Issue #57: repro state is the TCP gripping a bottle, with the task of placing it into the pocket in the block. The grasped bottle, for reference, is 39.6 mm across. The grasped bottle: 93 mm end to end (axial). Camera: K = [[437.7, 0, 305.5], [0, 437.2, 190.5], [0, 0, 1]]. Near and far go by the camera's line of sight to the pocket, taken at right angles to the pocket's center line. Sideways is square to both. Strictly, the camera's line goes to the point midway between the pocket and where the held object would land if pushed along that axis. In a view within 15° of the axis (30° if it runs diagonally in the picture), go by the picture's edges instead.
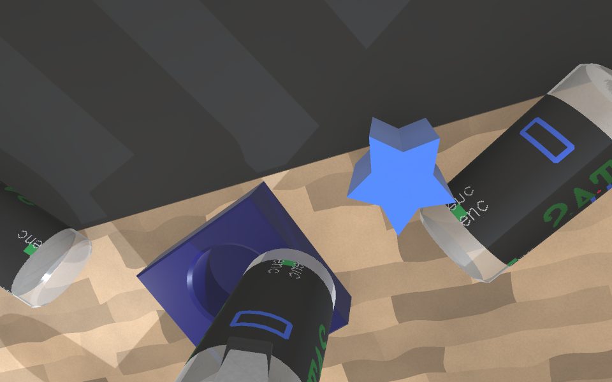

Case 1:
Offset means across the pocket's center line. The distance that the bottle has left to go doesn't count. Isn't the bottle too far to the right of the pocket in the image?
Yes
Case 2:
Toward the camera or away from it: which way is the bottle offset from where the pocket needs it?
Toward
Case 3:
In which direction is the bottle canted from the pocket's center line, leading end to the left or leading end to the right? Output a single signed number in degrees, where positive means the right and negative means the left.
0
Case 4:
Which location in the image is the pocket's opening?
[233, 288]
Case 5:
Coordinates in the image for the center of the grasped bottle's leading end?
[289, 289]
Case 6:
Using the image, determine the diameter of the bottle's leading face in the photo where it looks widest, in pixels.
84 px
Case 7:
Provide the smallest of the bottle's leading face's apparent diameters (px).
73 px
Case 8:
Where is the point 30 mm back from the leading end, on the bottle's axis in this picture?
[272, 331]
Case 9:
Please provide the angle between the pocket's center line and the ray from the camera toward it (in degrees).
35°
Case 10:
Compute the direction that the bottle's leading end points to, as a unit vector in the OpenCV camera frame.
[0.17, -0.29, 0.94]
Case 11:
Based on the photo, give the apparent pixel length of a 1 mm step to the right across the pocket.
2.2
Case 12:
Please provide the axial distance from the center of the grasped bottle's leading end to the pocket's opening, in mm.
7.6 mm
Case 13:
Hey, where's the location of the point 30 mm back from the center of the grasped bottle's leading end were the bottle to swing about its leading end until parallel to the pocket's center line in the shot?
[272, 331]
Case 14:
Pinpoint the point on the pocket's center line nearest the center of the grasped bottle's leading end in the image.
[227, 296]
